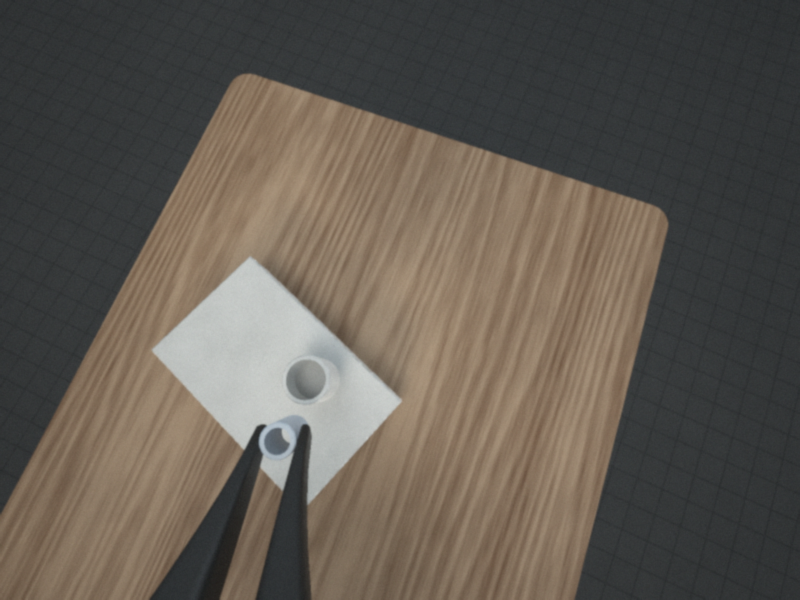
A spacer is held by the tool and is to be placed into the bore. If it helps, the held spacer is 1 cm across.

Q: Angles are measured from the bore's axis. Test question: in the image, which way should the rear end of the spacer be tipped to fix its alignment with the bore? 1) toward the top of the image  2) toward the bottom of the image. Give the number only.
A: 1
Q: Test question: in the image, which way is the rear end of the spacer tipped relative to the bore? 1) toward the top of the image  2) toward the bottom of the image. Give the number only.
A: 2
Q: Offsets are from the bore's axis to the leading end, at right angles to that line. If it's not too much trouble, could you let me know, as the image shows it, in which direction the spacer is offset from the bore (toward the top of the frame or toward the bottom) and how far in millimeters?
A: Toward the bottom of the frame, 15.8 mm
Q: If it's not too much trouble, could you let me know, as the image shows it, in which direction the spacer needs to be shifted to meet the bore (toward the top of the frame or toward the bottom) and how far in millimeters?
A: Toward the top of the frame, 15.8 mm
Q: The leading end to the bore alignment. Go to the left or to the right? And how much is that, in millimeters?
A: 2.5 mm right
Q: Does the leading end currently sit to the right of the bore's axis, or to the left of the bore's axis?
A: left
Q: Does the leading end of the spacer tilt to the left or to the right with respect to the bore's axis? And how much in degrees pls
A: 0°
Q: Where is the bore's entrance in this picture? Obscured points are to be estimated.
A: (305,379)
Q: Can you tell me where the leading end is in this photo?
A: (293,431)
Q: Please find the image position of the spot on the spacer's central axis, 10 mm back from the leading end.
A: (284,437)
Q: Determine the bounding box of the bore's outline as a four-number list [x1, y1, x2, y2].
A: [285, 359, 325, 400]
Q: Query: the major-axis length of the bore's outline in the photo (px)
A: 42
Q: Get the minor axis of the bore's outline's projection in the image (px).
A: 39
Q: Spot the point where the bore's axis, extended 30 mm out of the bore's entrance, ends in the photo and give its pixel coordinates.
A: (277,378)
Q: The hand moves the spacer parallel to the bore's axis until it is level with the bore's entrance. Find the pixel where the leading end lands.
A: (295,430)
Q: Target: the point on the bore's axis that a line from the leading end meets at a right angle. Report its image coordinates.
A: (304,379)
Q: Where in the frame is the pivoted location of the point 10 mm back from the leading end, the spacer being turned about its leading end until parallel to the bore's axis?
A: (284,435)
